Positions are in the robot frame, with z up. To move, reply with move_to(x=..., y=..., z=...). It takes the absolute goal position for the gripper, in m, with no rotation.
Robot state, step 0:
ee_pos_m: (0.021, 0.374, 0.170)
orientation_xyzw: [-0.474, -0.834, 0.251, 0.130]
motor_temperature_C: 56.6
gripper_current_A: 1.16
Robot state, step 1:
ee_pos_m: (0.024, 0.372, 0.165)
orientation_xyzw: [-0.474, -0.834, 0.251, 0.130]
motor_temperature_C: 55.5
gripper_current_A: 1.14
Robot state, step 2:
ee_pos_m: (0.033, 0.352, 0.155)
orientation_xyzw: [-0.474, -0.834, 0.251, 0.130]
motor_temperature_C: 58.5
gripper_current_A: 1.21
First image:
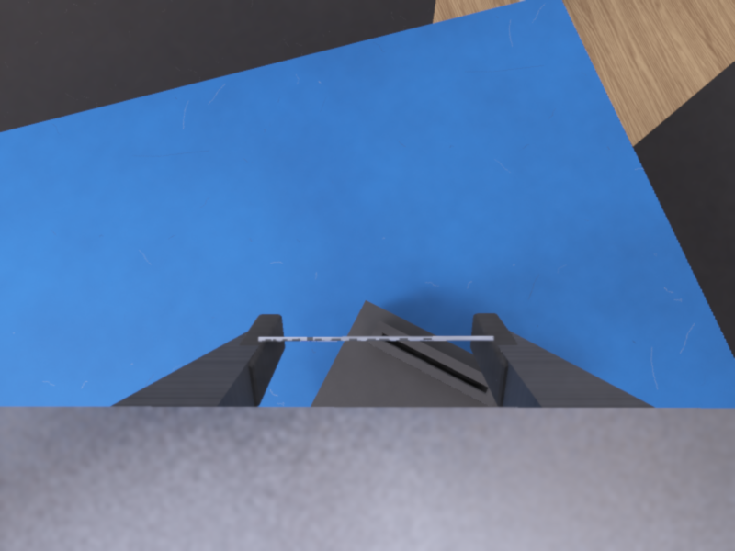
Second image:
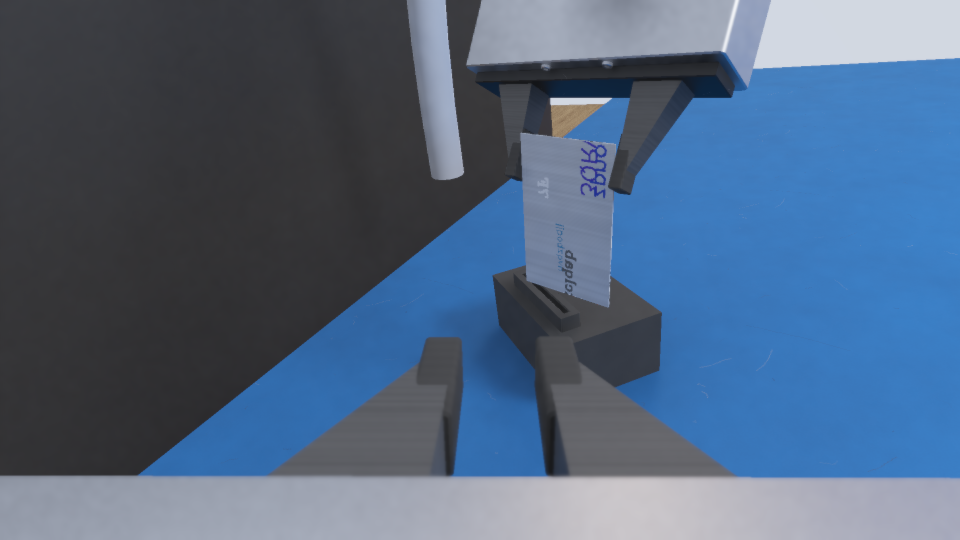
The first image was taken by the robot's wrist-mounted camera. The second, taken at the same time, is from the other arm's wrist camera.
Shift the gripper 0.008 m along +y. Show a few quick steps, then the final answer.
Now at (0.033, 0.352, 0.155)
Move by (0.000, 0.008, 0.000)
x: 0.033 + 0.000 = 0.033
y: 0.352 + 0.008 = 0.360
z: 0.155 + 0.000 = 0.155
Answer: move_to(x=0.033, y=0.360, z=0.155)

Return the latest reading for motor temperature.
58.5 C
